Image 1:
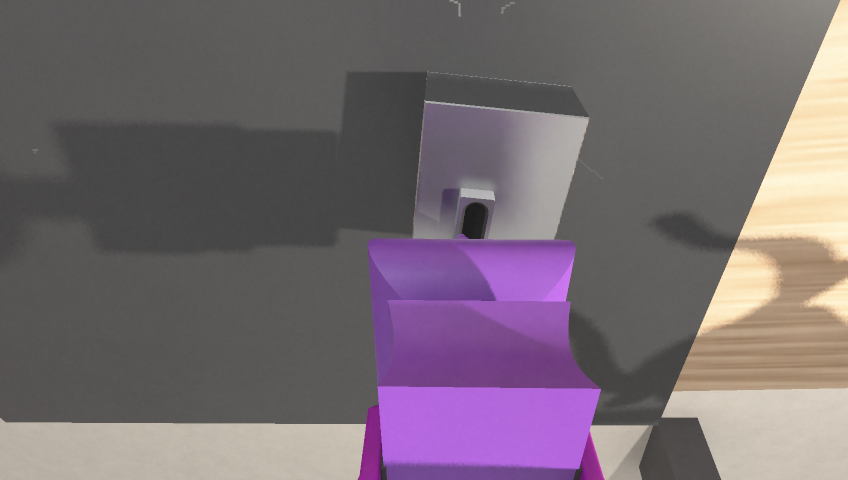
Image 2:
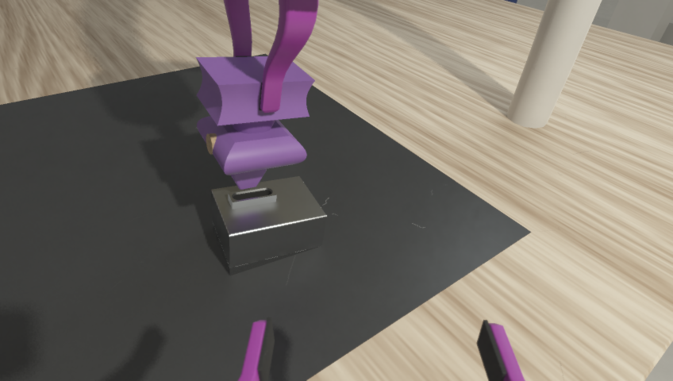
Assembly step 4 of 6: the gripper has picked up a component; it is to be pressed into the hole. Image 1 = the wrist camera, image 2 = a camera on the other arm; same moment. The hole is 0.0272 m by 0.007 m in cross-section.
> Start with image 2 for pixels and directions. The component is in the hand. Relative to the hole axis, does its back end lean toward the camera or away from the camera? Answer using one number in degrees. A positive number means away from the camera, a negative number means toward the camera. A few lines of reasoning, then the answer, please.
If it were straight, the component would be seen about 54° from end-on
It's seen about 53° from end-on
Its back end leans 54 - 53 = 1° toward the camera, so its tip points away from the camera
=> -1

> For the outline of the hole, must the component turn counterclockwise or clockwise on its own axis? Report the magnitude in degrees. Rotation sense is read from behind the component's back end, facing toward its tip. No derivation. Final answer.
5° clockwise

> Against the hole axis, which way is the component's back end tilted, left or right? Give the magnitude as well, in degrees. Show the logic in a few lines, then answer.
Tip at (247, 187)
50 mm back along its center line: (252, 123)
If it were straight, that would be at (249, 123)
The difference has a component of 3.2 px right
At about 1.62 px/mm, that's 3.2 / 1.62 = 2.0 mm
Its back end leans asin(2.0 / 50) = 2° that way, so its tip points left
=> 2° right

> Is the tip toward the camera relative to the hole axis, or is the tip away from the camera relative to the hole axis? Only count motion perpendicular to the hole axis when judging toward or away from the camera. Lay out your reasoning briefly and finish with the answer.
Image 2: tip at (247, 187), hole at (252, 193)
Image 1: tip at (460, 249), hole at (471, 237)
Let g be the gap along the axis, d the offset away from image 2's camera, and s the offset to the right in image 2
s ≈ -3.5 mm
In image 2 it looks 4.7 mm out along the axis: 0.8 g + 0.6 d = 4.7
In image 1 it looks -3.9 mm across the axis (right is positive): -0.88 d + 0.48 s = -3.9
Solving: g = 4.0 mm, d = 2.5 mm
=> Away
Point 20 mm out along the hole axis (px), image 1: (473, 273)
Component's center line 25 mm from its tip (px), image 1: (464, 295)
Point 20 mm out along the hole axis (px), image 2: (253, 170)
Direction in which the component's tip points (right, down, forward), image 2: [-0.18, 0.80, 0.58]
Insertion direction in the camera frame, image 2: [-0.14, 0.80, 0.58]
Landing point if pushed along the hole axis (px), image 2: (247, 191)
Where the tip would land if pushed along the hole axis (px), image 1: (460, 242)
